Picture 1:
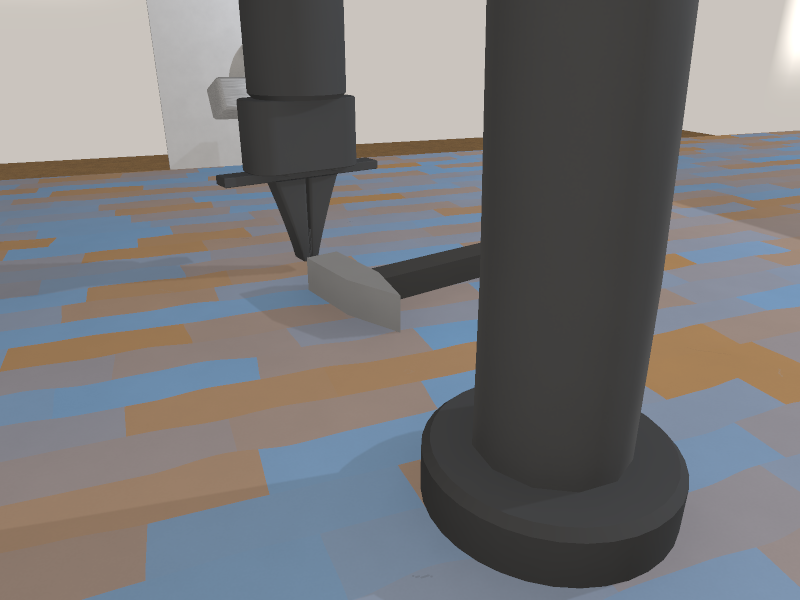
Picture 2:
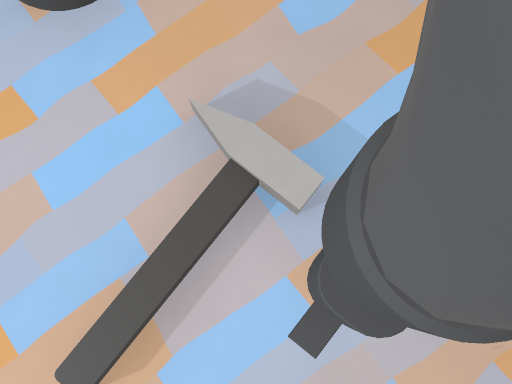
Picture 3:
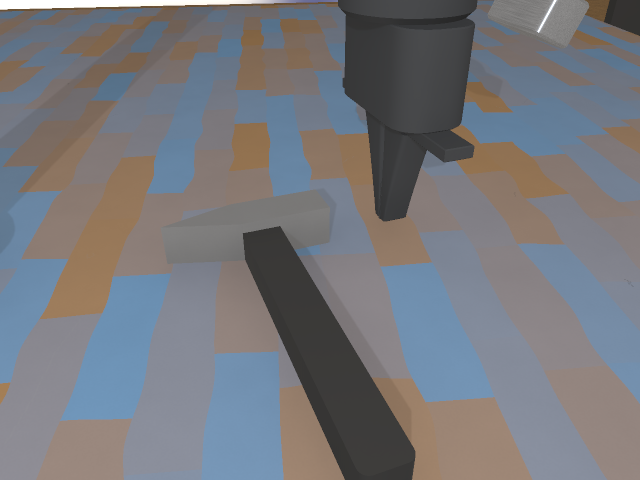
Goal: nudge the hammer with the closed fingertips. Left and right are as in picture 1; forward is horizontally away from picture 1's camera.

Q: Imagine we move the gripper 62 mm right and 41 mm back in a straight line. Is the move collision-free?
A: No
